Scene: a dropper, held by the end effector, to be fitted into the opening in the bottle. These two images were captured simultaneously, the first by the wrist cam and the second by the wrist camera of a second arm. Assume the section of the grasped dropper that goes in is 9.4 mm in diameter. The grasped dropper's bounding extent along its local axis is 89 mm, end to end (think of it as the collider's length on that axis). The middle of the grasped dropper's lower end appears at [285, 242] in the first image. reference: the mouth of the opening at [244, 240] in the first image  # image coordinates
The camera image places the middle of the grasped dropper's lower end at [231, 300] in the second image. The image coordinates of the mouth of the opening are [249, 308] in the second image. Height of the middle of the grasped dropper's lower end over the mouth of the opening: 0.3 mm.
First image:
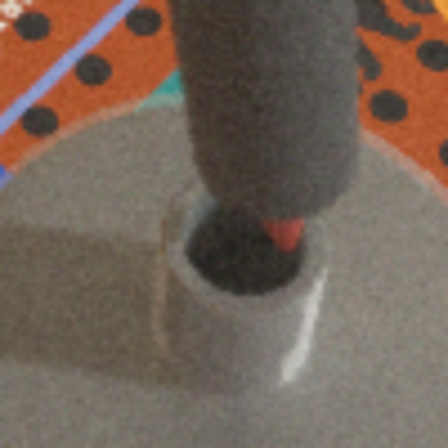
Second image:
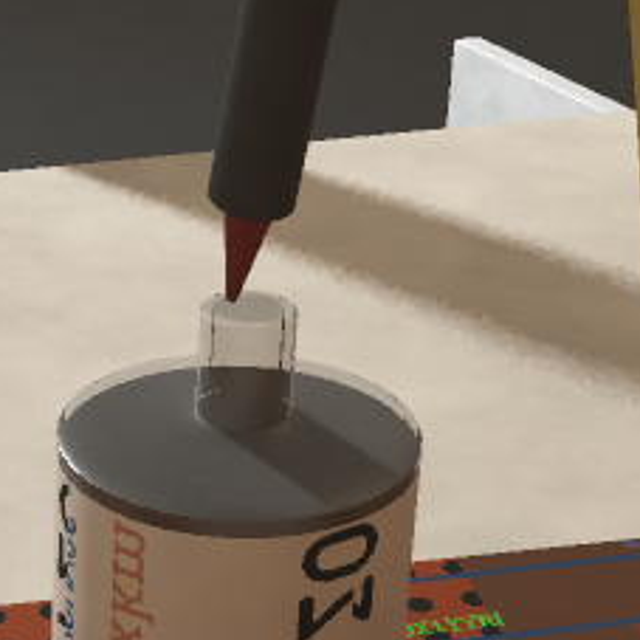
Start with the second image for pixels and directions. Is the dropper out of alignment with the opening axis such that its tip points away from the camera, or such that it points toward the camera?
Away
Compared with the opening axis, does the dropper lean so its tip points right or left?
Left
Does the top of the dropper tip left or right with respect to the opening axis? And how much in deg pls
Right, 7 deg
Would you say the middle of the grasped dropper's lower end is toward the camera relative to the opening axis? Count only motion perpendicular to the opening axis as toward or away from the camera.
No
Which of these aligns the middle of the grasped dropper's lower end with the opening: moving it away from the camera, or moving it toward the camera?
Toward
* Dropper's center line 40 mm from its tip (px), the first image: [263, 37]
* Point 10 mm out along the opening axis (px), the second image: [252, 256]
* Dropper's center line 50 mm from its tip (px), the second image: [282, 39]
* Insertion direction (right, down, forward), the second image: [-0.10, 0.94, 0.32]
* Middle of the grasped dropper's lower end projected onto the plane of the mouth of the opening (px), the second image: [231, 301]
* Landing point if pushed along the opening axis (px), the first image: [285, 243]
